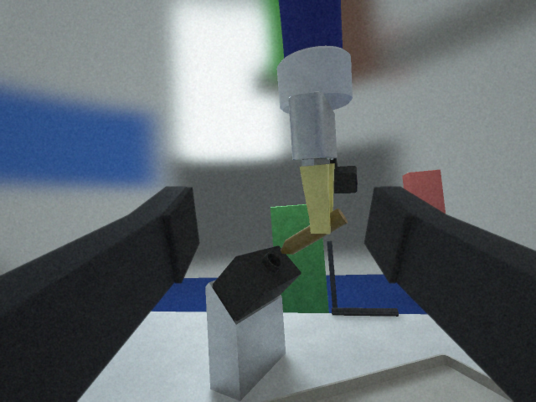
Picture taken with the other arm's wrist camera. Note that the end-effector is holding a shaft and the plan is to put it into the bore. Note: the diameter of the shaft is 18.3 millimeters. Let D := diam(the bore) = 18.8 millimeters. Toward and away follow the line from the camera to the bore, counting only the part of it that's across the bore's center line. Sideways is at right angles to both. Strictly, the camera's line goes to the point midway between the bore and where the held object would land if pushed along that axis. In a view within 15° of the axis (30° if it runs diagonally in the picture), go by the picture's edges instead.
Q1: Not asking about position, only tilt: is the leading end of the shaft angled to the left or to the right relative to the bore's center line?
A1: left
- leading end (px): x=281, y=251
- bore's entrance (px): x=274, y=259
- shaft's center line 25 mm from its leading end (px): x=299, y=241
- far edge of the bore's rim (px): x=276, y=257
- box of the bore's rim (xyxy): [267, 253, 280, 266]
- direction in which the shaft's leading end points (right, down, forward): [-0.76, 0.54, 0.36]
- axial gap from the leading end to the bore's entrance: 14.7 mm
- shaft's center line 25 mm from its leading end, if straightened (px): x=295, y=236
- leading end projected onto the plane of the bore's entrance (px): x=274, y=259
